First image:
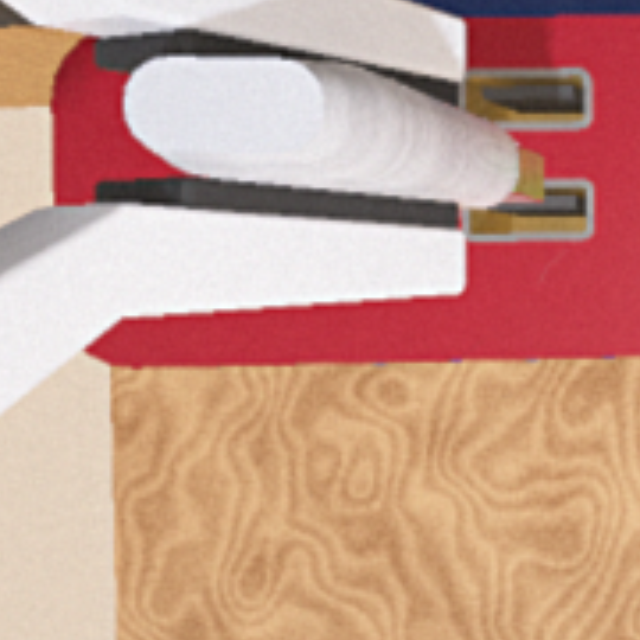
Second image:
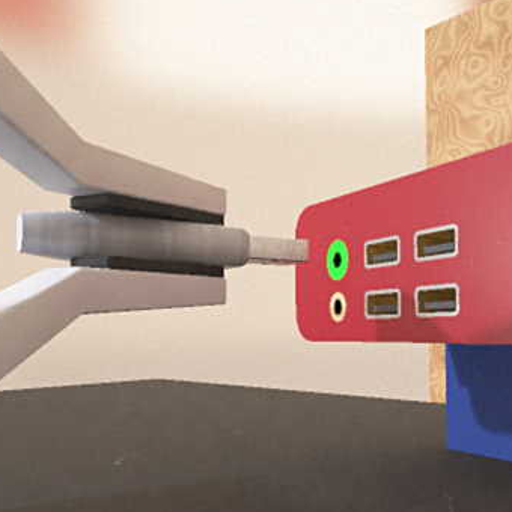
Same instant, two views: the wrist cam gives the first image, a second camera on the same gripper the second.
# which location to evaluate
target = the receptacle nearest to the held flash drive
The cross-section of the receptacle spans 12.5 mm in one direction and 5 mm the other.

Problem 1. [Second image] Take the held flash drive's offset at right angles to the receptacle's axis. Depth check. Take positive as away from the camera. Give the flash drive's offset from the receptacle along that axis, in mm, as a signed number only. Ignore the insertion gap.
+2.4
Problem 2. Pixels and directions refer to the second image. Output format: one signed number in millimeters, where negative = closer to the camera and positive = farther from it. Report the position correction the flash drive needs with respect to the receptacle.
-2.4
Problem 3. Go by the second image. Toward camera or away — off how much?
2.4 mm away from the camera.
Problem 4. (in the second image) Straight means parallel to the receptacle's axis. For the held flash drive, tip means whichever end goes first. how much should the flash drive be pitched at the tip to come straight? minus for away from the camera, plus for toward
-4°
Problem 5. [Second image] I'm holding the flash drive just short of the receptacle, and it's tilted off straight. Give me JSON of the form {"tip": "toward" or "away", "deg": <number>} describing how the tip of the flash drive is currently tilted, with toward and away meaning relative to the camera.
{"tip": "toward", "deg": 4}
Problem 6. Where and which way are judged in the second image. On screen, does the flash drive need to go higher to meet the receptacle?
Yes
